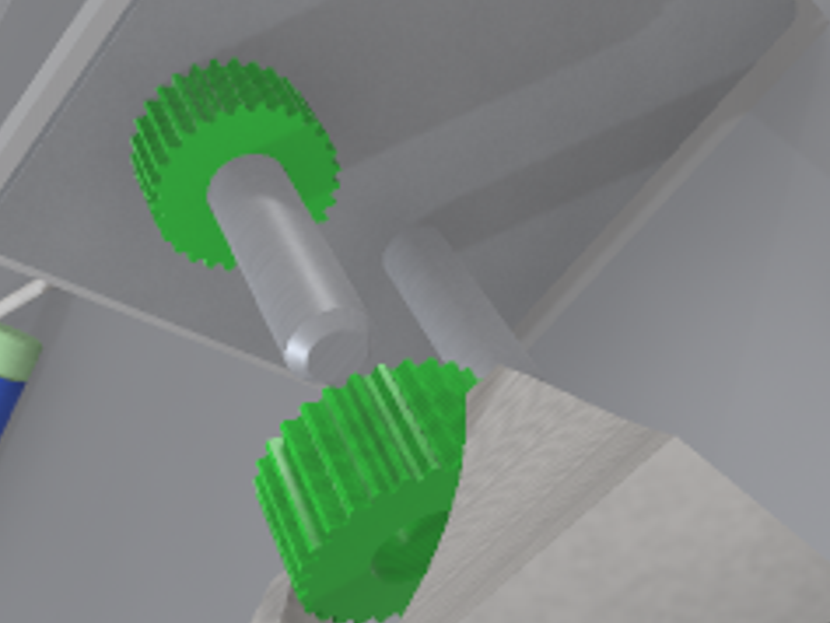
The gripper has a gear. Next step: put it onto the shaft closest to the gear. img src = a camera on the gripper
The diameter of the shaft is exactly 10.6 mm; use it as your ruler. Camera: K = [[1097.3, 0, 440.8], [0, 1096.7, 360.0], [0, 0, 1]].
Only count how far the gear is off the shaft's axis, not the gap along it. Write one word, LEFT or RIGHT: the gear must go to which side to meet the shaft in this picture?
RIGHT
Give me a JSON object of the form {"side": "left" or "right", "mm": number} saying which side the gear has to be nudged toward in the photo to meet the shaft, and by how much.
{"side": "right", "mm": 1}
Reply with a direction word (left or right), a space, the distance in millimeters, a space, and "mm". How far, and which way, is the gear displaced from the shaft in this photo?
left 1 mm
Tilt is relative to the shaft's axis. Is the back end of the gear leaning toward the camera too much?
No
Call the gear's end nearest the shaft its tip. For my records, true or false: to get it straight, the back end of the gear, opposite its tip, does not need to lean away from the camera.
True
